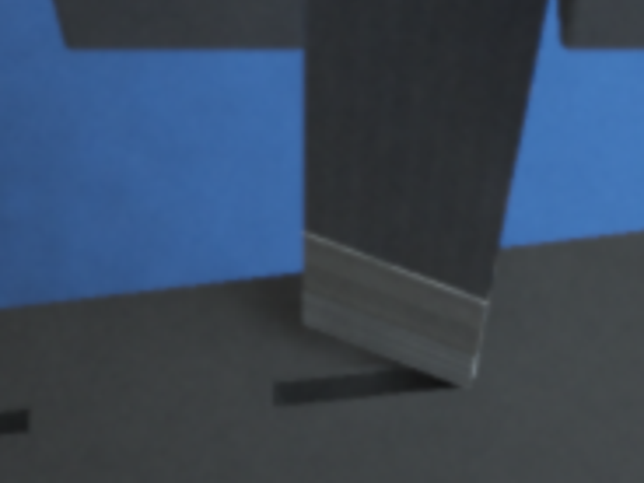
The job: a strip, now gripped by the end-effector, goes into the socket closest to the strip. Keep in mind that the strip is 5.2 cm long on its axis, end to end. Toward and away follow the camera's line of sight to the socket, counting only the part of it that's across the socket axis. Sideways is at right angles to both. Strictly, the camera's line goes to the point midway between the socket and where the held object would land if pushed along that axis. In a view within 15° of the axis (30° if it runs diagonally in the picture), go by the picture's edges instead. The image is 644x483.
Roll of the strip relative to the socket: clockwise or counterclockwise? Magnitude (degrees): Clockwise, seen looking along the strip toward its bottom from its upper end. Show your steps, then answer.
Across its bottom, its midline runs from (305, 317) to (471, 381)
Matched to the socket, that would run from (297, 349) to (478, 349)
So it's rolled about 23° clockwise
So: 23 degrees clockwise
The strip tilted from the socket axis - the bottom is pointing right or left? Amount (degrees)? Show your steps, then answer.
Bottom at (388, 349)
30 mm back along its center line: (419, 20)
If it were straight, that would be at (240, 9)
The difference has a component of 157.5 px right
At about 24.87 px/mm, that's 157.5 / 24.87 = 6.3 mm
Its upper end leans asin(6.3 / 30) = 12° that way, so its bottom points left
So: 12 degrees left
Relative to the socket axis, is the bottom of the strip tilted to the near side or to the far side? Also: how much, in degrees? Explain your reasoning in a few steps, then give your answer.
Bottom at (388, 349)
30 mm back along its center line: (419, 20)
If it were straight, that would be at (240, 9)
The difference has a component of 73.2 px to the near side
At about 19.64 px/mm, that's 73.2 / 19.64 = 3.7 mm
Its upper end leans asin(3.7 / 30) = 7° that way, so its bottom points to the far side
So: 7 degrees to the far side
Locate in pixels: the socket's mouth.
(362, 382)
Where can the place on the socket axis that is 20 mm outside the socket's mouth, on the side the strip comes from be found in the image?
(271, 191)
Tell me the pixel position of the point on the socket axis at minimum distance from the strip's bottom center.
(353, 365)
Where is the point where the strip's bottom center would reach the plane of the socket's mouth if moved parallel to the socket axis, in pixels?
(395, 367)
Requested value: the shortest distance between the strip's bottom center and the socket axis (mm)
2.1
